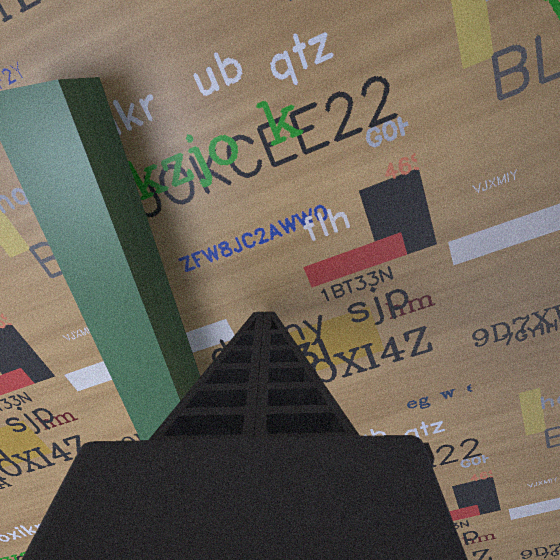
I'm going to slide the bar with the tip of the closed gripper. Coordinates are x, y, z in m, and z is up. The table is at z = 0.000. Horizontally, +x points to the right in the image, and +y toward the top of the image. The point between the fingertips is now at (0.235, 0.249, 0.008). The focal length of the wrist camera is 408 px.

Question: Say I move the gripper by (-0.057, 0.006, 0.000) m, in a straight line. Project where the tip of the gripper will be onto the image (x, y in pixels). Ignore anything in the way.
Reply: (133, 305)

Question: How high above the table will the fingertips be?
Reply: 0.008 m

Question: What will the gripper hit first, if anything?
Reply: The bar
